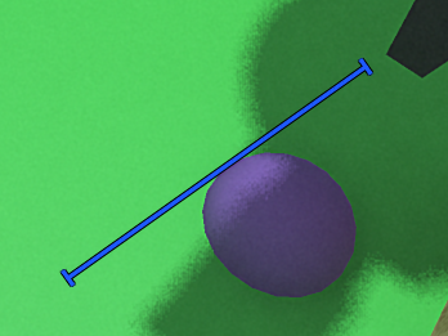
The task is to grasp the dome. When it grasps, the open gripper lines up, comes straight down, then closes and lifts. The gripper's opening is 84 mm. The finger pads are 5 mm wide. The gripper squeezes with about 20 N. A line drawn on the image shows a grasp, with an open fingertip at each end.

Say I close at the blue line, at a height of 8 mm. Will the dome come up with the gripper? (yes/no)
no
